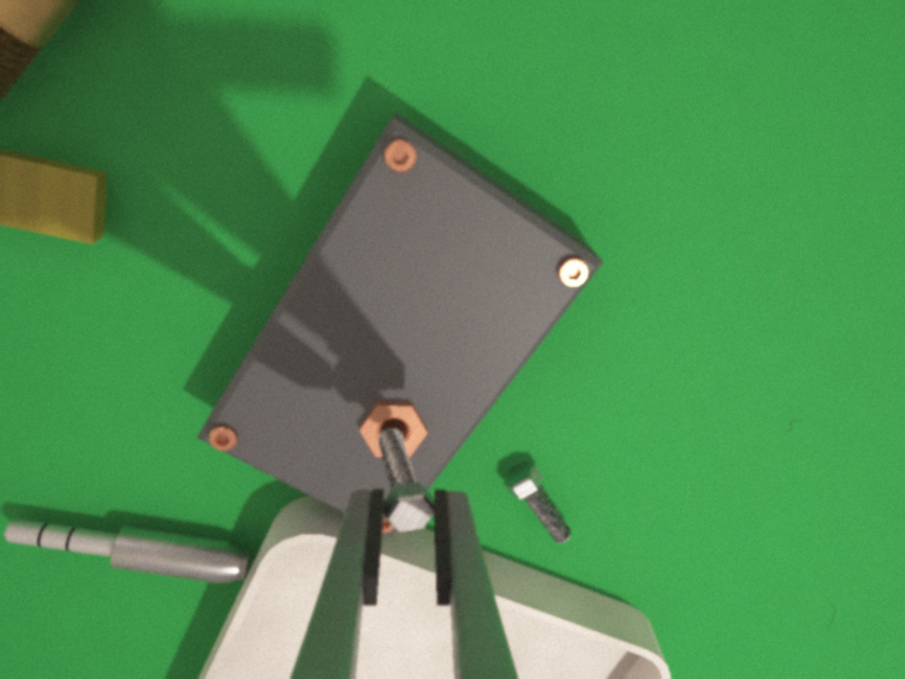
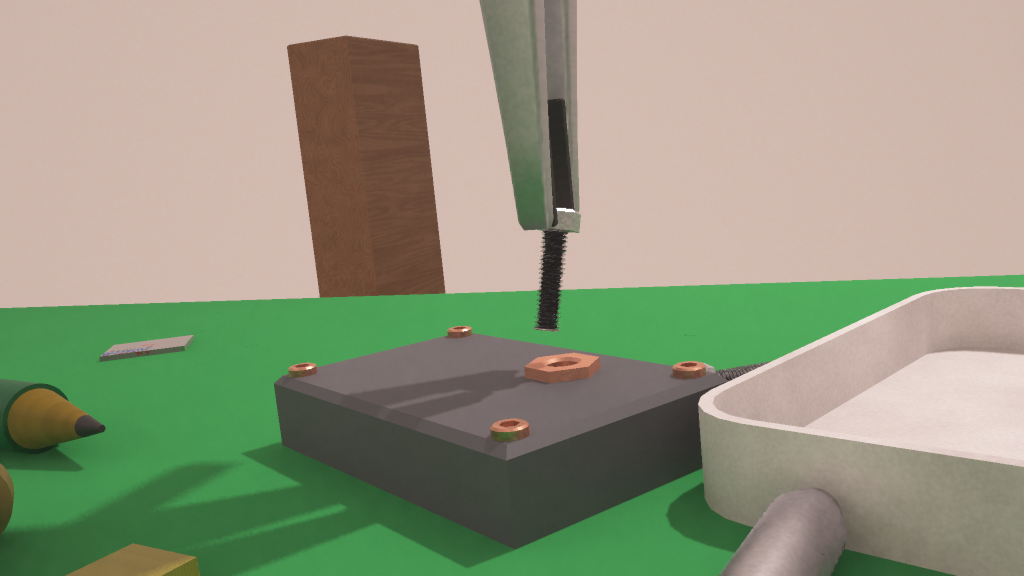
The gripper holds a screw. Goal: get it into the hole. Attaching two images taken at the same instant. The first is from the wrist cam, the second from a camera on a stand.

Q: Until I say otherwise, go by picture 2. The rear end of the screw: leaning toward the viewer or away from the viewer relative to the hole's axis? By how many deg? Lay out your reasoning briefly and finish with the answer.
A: If it were straight, the screw would be seen about 79° from end-on
It's seen about 88° from end-on
Its rear end leans 88 - 79 = 9° away from the viewer, so its tip points toward the viewer
Final answer: 9° away

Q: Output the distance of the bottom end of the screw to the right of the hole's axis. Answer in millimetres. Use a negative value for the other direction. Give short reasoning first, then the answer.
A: Tip at (546,330), hole at (562,361)
Gap along the axis ≈ 7.2 mm
Pushed straight in, it lands at (549,362)
Its miss has a component of 12.4 px to the left
Scale that way ≈ 4.62 px/mm
Offset = 12.4 / 4.62 = 2.7 mm
Final answer: -2.7

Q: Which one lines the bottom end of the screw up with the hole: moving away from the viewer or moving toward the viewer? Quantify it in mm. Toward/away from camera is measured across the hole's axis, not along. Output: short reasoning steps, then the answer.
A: Picture 2: tip at (546,330), hole at (562,361)
Picture 1: tip at (390,437), hole at (393,432)
Let g be the gap along the axis, d the offset away from picture 2's camera, and s the offset to the right in picture 2
s ≈ -2.7 mm
In picture 2 it looks 7.0 mm out along the axis: 0.97 g + 0.23 d = 7.0
In picture 1 it looks -0.7 mm across the axis (right is positive): 0.93 d + 0.37 s = -0.7
Solving: g = 7.1 mm, d = 0.3 mm
Final answer: 0.3 mm toward

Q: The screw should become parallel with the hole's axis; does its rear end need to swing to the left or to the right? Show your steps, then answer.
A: Tip at (546,330)
20 mm back along its center line: (554,237)
If it were straight, that would be at (537,238)
The difference has a component of 16.8 px to the right
At about 4.68 px/mm, that's 16.8 / 4.68 = 3.6 mm
Its rear end leans asin(3.6 / 20) = 10° that way, so its tip points to the left
Final answer: Left
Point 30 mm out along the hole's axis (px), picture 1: (388,505)
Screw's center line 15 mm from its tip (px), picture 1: (401,479)
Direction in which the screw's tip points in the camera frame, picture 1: [-0.24, -0.49, 0.84]
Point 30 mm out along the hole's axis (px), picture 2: (549,223)
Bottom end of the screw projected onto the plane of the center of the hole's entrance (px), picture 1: (391,422)
